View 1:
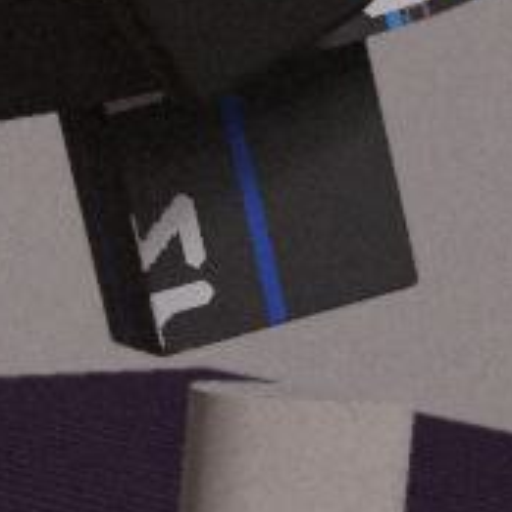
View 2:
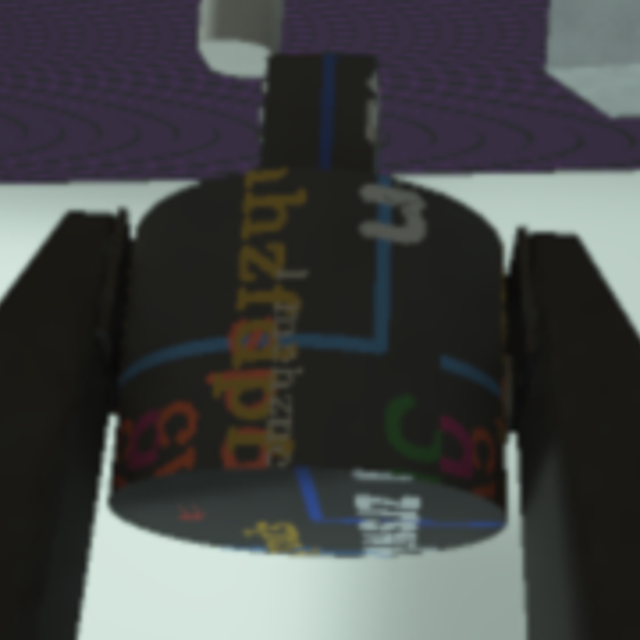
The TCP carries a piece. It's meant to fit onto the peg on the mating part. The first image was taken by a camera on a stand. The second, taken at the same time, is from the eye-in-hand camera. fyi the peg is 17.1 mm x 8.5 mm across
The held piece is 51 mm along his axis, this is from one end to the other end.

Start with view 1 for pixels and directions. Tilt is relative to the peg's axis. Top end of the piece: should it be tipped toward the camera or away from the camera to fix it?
away
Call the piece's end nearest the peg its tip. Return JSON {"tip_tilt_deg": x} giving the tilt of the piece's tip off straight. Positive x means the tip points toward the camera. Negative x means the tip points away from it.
{"tip_tilt_deg": -4}
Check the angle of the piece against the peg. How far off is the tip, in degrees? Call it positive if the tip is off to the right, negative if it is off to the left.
+18°
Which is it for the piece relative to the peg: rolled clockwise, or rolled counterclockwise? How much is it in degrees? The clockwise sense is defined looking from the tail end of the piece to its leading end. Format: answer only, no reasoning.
0 deg
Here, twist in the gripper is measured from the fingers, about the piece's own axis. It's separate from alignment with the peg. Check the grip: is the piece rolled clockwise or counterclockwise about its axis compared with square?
counterclockwise
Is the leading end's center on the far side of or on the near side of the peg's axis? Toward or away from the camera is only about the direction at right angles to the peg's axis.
far side
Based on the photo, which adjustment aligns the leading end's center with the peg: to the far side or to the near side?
near side
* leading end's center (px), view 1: (264, 314)
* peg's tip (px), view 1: (302, 392)
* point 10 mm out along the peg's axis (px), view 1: (315, 258)
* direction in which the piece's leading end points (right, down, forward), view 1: [0.24, 0.95, 0.19]
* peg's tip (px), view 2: (239, 59)
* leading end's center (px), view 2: (326, 100)
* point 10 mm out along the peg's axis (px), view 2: (233, 140)
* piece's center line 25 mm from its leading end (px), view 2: (317, 291)
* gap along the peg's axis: 4.4 mm
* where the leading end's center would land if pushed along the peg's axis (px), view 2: (329, 65)
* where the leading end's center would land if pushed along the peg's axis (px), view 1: (258, 370)
